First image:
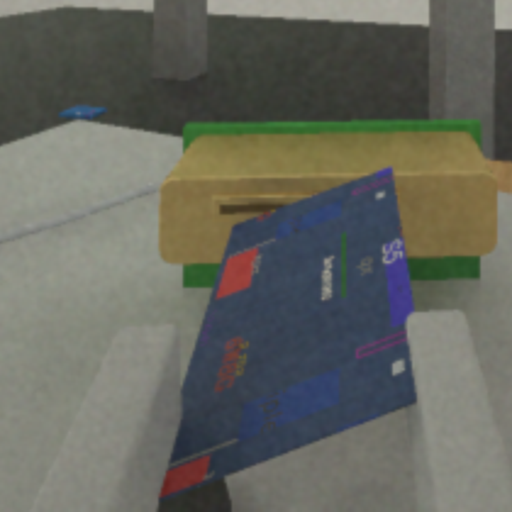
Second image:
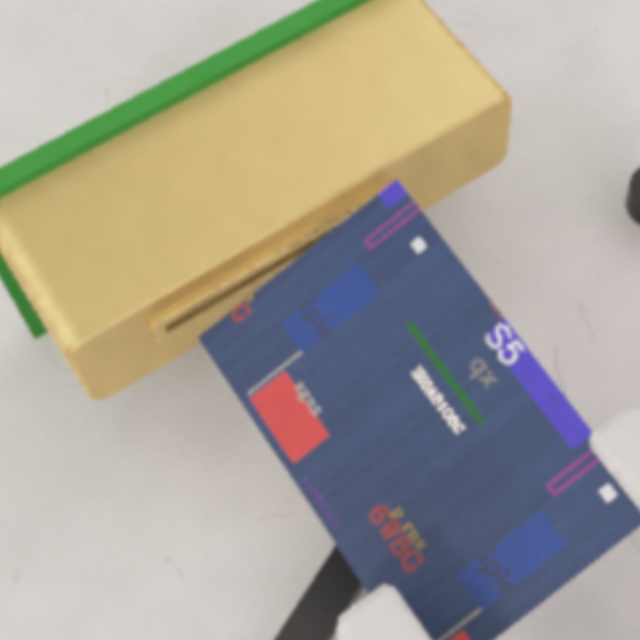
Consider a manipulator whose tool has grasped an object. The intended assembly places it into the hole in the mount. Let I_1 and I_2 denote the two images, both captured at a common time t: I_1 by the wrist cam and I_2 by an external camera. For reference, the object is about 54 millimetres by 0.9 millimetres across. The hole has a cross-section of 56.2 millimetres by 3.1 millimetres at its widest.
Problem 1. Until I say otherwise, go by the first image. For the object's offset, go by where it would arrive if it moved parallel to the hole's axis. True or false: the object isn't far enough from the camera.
True
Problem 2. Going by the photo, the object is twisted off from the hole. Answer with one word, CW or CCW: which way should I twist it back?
CW
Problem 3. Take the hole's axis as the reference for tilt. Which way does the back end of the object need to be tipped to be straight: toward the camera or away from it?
The back end needs to be tipped toward the camera.
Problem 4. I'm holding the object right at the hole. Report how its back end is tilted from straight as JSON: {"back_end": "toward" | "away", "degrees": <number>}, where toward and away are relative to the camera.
{"back_end": "away", "degrees": 5}
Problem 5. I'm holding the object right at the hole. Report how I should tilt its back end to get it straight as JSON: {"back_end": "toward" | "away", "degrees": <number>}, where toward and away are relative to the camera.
{"back_end": "toward", "degrees": 5}
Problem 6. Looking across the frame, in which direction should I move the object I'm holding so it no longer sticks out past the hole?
To the left.
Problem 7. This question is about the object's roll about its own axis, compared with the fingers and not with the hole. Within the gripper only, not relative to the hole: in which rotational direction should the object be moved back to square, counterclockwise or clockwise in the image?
Clockwise
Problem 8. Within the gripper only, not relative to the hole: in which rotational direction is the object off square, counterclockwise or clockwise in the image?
Counterclockwise
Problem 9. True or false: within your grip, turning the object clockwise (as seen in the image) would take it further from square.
False
